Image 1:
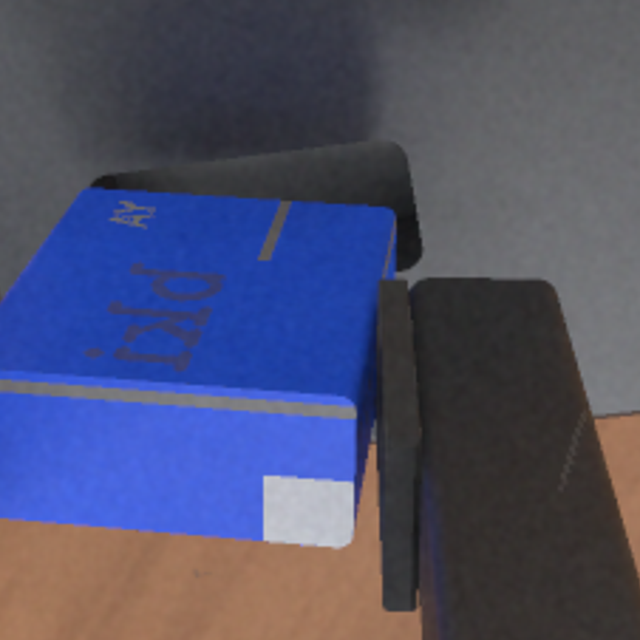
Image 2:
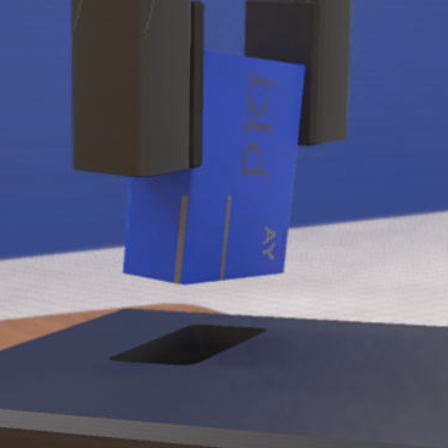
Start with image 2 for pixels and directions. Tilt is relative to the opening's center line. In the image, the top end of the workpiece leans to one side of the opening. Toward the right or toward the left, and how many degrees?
Toward the right, 6°

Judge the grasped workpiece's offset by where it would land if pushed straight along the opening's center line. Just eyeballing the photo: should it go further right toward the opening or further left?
It should go further left.

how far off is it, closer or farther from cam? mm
closer, 0.9 mm
